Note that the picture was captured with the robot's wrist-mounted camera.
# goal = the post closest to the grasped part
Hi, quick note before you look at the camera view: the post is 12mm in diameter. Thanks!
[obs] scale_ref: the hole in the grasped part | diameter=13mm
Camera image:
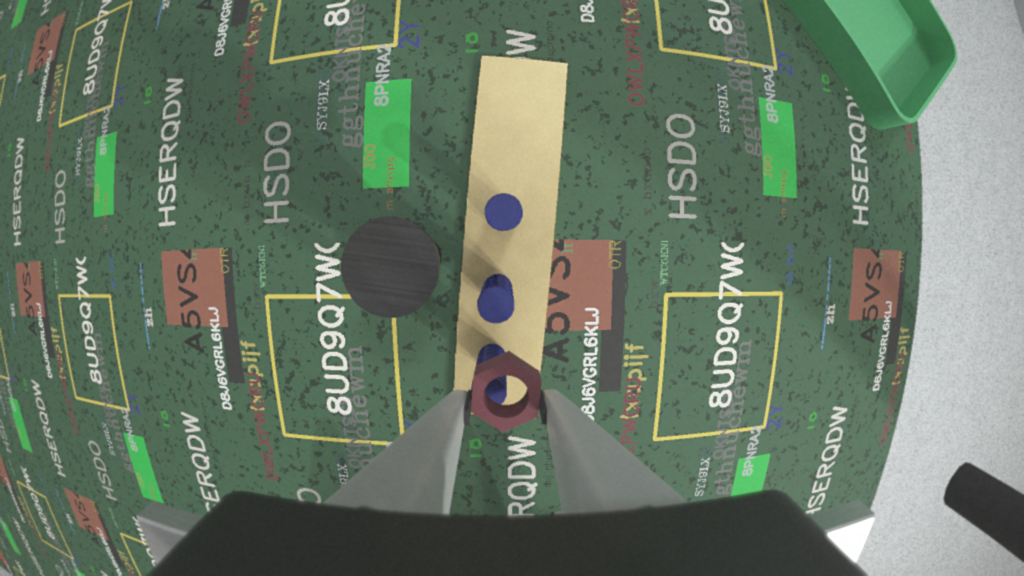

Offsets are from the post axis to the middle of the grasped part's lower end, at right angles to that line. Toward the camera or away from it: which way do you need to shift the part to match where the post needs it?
Away

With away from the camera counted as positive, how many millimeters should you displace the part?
5 mm
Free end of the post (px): [488, 392]
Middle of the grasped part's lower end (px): [505, 385]
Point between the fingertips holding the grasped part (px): [505, 396]
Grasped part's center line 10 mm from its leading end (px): [506, 396]
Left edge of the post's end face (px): [470, 391]
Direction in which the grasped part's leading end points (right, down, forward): [-0.02, -0.13, 0.99]
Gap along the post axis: 6 mm
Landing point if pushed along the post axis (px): [505, 378]
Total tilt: 0 degrees
